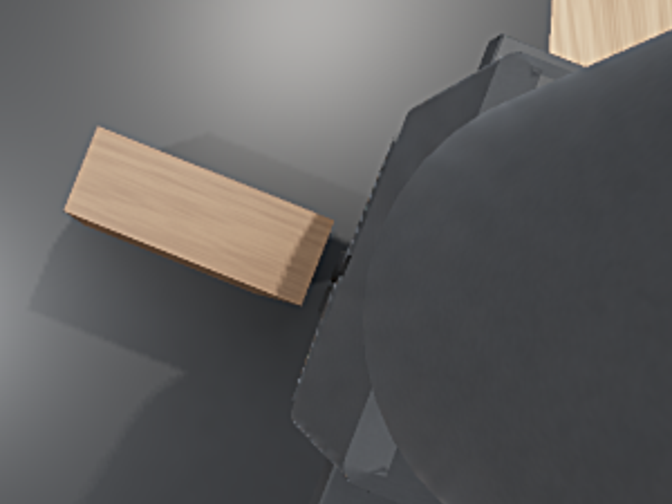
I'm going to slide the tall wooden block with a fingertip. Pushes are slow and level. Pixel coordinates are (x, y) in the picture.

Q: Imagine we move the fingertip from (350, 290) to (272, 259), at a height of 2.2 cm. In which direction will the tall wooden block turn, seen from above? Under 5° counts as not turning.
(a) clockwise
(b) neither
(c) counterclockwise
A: b
